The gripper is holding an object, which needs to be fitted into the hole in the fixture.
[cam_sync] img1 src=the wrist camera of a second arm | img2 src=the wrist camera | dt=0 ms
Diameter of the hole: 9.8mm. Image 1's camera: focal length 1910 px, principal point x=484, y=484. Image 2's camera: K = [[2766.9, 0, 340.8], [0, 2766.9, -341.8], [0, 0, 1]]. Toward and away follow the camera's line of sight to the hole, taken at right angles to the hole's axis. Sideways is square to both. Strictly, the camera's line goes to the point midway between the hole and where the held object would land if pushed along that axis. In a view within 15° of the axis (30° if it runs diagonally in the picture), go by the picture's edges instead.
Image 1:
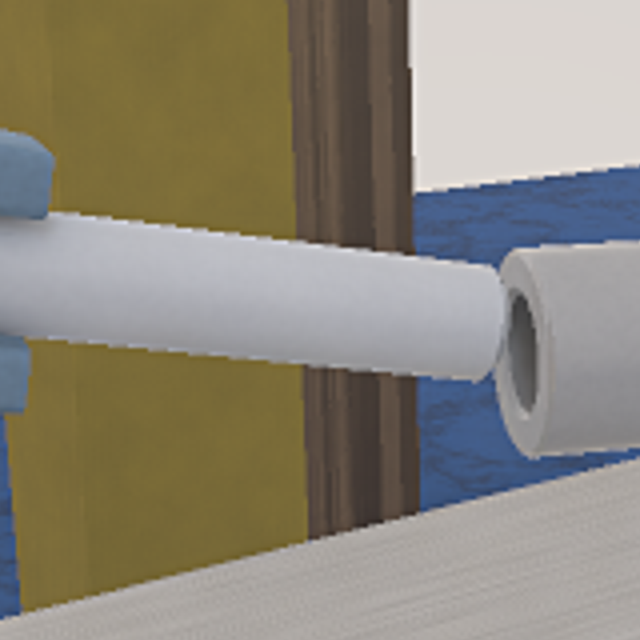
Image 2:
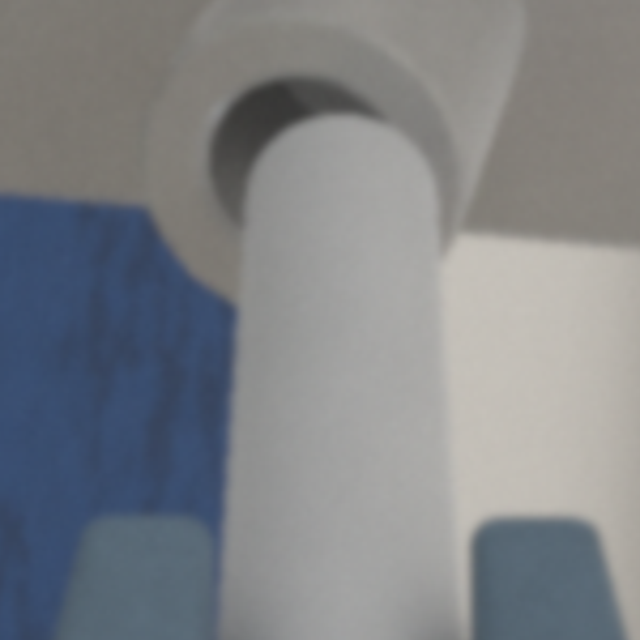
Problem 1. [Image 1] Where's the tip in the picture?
x=492, y=324
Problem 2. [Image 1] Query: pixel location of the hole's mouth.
x=518, y=353
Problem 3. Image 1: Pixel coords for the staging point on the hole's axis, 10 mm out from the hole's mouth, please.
x=399, y=362
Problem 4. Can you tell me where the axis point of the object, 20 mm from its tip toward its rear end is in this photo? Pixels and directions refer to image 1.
x=253, y=298
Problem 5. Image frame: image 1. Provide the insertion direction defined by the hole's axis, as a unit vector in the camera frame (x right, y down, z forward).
[0.96, -0.09, 0.26]
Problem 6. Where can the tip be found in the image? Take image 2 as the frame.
x=341, y=190
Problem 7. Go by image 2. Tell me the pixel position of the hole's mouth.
x=300, y=172
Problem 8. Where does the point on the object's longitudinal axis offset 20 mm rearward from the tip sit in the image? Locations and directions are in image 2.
x=341, y=420
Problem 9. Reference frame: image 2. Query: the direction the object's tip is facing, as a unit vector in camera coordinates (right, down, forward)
[0.00, -0.31, 0.95]
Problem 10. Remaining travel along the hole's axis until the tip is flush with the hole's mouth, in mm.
2.2 mm
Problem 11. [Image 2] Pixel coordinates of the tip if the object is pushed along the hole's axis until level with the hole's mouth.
x=349, y=172
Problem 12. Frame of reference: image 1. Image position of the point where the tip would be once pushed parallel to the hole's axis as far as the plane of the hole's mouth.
x=517, y=322
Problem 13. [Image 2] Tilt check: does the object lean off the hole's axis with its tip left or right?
left
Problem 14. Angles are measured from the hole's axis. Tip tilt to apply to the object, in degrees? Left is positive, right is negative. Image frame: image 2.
-12°
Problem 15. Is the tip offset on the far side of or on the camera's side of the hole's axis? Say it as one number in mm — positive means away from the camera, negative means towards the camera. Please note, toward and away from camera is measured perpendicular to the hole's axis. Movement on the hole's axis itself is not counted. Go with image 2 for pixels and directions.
-1.2
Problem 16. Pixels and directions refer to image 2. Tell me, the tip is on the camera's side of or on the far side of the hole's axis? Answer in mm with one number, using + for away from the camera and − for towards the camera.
-1.2
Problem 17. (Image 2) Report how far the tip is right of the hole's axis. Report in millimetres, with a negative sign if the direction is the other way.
2.2
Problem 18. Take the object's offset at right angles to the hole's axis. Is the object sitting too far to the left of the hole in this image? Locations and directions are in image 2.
No
